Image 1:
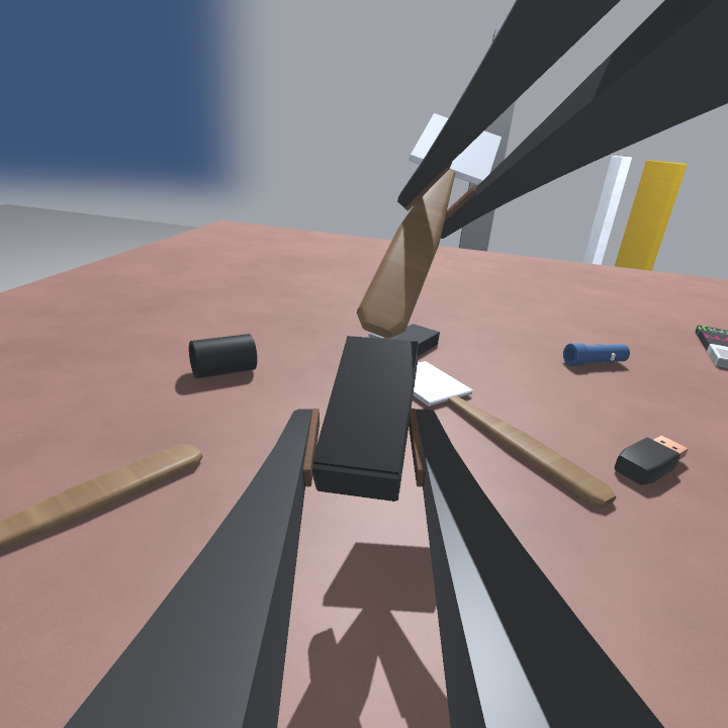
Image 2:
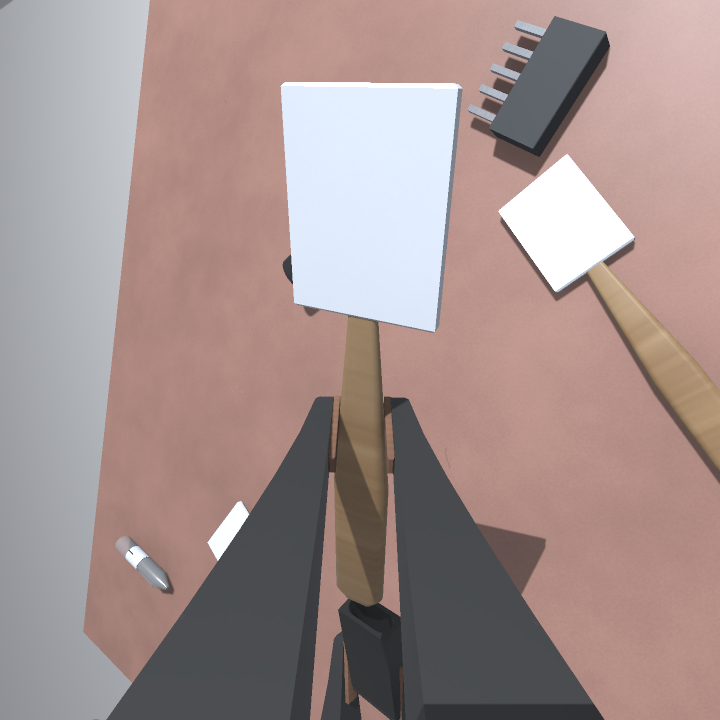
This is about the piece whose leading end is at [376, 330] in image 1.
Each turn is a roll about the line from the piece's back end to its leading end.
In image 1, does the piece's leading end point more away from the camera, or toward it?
toward

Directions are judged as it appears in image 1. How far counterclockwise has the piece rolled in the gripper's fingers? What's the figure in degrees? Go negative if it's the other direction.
25

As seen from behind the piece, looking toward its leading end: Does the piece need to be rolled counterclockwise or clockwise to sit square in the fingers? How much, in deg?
counterclockwise, 25°

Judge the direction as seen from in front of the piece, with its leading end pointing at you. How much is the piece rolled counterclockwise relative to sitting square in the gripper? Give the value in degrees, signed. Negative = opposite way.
25

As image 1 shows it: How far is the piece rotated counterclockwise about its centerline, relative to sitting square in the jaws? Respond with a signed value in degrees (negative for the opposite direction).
25
